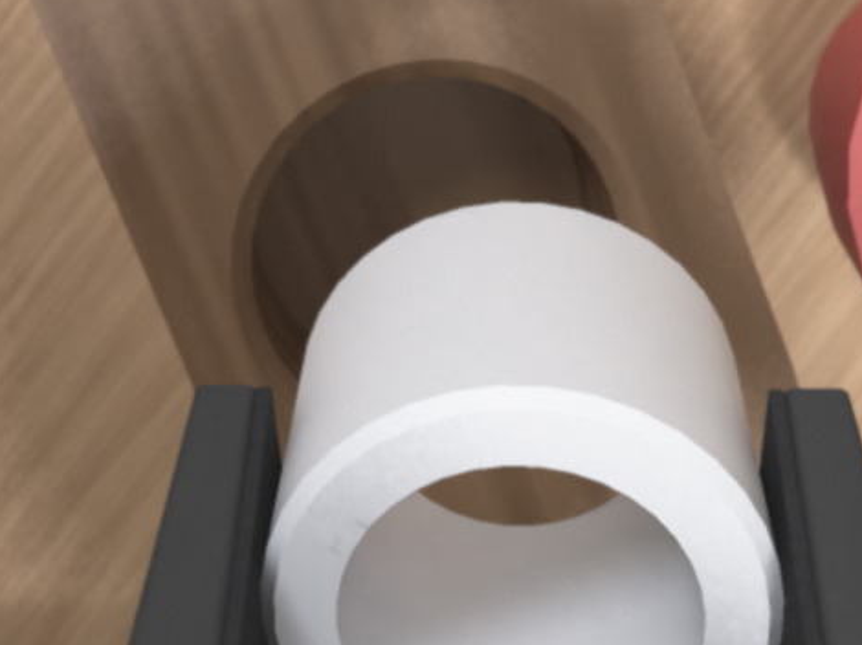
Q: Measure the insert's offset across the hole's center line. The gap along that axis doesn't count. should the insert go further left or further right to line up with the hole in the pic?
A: further left
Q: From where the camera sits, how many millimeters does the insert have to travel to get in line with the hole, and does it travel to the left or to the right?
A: 1.7 mm, to the left
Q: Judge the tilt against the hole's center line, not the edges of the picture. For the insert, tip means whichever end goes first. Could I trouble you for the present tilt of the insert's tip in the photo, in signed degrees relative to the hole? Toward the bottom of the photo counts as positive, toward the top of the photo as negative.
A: -14.1°
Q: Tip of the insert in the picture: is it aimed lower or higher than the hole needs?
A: higher
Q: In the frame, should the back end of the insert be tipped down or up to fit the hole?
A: up
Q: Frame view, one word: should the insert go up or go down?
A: down
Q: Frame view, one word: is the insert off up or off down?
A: up
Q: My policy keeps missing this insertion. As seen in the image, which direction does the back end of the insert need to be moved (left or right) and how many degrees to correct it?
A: Right, 7.2 degrees
